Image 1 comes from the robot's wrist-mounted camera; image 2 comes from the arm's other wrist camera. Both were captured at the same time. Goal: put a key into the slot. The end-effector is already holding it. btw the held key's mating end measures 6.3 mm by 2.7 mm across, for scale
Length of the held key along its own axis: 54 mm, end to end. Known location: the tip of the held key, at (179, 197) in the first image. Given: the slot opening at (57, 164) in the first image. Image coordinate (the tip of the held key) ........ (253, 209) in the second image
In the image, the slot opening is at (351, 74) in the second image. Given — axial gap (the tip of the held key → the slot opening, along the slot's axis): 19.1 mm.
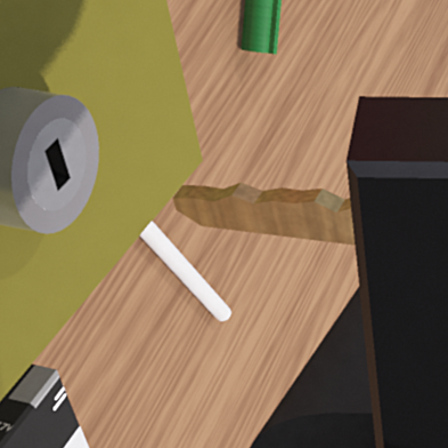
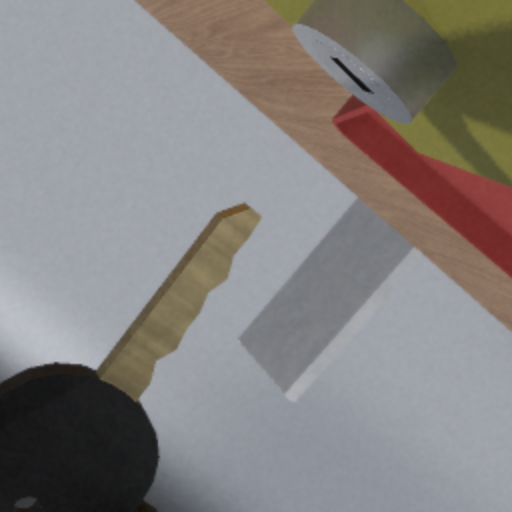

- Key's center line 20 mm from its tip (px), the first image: (326, 215)
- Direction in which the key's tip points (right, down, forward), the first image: [-0.97, -0.12, 0.22]
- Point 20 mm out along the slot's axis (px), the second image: (241, 210)
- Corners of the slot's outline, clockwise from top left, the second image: (328, 55), (339, 58), (374, 93), (363, 90)
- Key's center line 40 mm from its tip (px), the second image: (63, 453)
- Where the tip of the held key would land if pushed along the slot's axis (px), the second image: (360, 78)
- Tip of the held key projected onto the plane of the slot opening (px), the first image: (47, 173)
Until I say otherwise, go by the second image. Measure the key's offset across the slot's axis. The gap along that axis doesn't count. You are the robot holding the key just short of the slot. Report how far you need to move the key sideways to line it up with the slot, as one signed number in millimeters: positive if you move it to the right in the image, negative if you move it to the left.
-1.1 mm
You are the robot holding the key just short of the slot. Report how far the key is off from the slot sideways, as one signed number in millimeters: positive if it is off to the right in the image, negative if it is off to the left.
+1.1 mm
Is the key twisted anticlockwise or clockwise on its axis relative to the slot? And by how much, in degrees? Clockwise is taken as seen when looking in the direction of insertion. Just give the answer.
0°
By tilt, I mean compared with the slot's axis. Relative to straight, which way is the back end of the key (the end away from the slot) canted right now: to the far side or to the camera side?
Far side
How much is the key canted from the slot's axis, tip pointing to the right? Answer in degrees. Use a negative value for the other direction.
-1
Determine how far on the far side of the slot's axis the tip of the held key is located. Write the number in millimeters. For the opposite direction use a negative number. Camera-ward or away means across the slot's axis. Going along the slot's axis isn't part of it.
-2.0
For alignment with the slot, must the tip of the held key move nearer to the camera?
No
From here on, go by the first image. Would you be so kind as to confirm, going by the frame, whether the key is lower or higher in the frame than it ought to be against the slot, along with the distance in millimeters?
Lower, 1.3 mm
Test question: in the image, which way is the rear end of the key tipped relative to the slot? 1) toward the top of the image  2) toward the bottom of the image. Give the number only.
1
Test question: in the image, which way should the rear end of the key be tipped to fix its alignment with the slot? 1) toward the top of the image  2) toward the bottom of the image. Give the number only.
2
